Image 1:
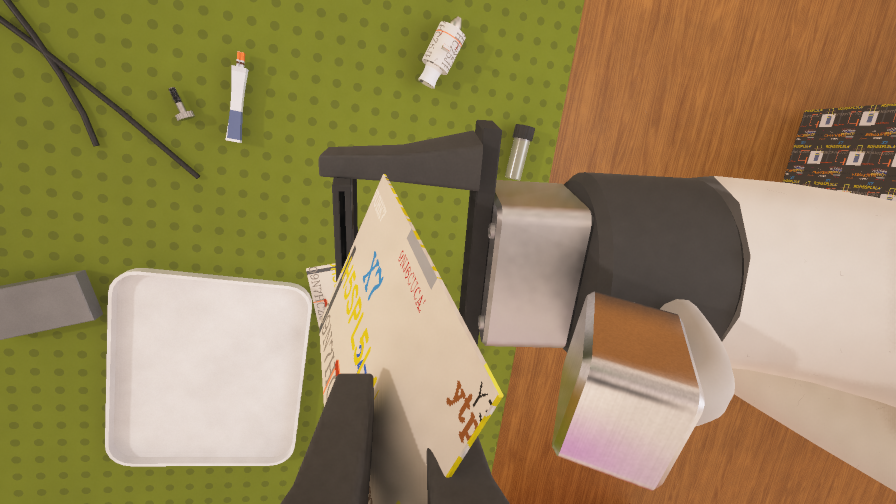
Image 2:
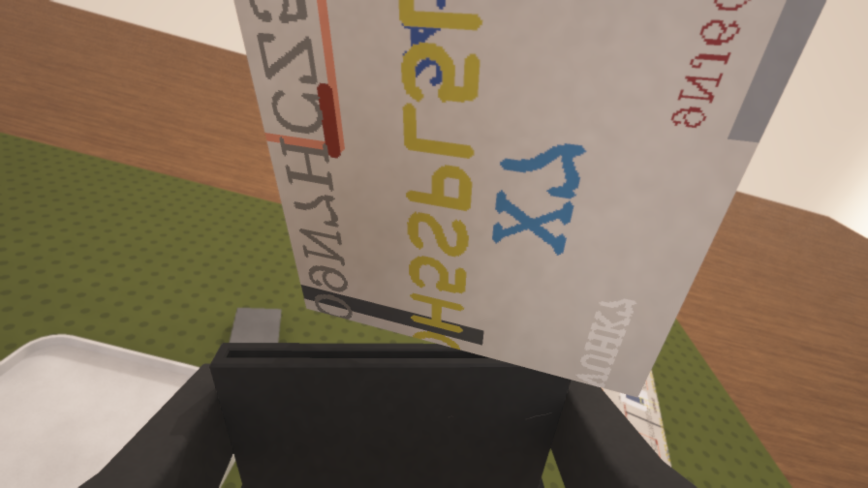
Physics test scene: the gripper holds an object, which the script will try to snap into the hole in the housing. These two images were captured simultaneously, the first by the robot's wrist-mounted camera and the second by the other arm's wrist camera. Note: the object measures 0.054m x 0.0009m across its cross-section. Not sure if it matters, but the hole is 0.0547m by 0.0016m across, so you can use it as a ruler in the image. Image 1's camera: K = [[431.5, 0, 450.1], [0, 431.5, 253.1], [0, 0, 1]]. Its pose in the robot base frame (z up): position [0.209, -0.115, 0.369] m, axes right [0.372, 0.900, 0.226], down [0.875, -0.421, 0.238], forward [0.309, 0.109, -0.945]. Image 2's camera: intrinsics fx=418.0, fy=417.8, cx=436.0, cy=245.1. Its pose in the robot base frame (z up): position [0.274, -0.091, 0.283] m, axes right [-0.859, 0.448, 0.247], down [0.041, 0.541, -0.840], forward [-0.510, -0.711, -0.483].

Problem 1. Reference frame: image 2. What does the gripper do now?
Tilt the object's back end 3° right and 6° to the far side, pivoting on its leading end. Twist it 22° counterclockwise, as seen from its back end. Move the object 9 mm left and 1 mm to the far side. Then push it straight in.

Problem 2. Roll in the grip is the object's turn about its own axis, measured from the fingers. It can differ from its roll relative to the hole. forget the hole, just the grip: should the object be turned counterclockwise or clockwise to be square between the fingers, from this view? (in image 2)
counterclockwise

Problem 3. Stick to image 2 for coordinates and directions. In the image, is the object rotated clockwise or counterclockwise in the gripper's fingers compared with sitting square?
clockwise
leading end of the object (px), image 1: (350, 253)
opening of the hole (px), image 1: (344, 274)
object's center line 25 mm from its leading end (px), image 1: (359, 298)
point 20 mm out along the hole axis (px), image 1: (342, 307)
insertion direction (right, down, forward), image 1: [-0.19, -0.42, 0.89]
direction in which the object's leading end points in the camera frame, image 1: [-0.29, -0.46, 0.84]
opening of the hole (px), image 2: (399, 353)
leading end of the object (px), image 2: (455, 347)
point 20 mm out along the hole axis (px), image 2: (401, 248)
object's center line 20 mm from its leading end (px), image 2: (460, 244)
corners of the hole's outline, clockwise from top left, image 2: (233, 349), (554, 350), (557, 356), (230, 356)
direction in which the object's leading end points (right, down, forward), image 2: [-0.01, 0.82, 0.58]
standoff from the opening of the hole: 3 mm
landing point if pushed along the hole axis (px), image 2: (453, 362)
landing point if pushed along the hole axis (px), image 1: (350, 249)
